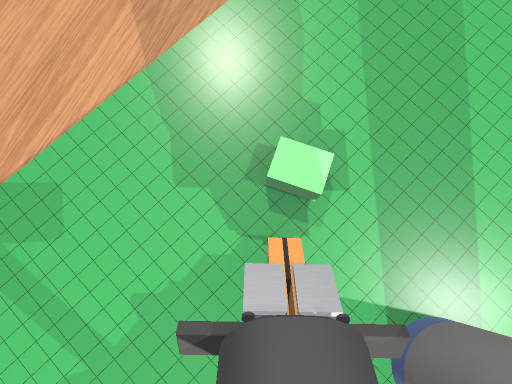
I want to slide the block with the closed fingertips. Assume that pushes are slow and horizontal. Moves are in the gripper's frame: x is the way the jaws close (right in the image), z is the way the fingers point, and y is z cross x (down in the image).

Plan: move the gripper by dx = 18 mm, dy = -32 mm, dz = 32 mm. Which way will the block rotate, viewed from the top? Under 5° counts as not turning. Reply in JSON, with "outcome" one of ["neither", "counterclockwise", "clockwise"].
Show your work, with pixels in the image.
The push goes from (283, 250) to (316, 167).
In the image, it goes mostly up.
The center of mass is at (298, 169).
The push's line passes right of the center of mass.
Pushing up, right of the center of mass, turns it counterclockwise.
Answer: {"outcome": "counterclockwise"}
